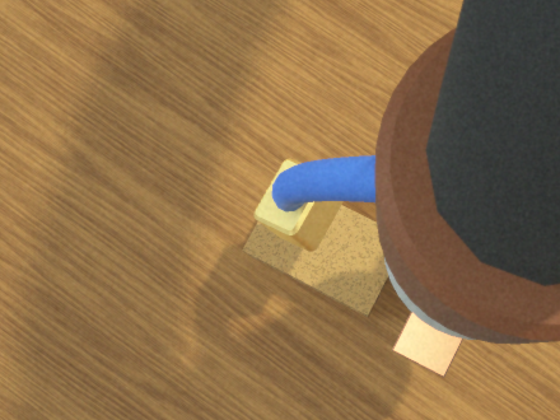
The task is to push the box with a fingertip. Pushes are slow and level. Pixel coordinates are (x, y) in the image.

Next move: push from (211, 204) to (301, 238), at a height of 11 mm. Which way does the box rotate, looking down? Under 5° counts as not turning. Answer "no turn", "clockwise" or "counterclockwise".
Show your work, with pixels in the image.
In the image, it goes mostly right.
The center of mass is at (326, 247).
The push's line passes through the center of mass.
Pushing right, through the center of mass, slides it with almost no turn.
Answer: no turn
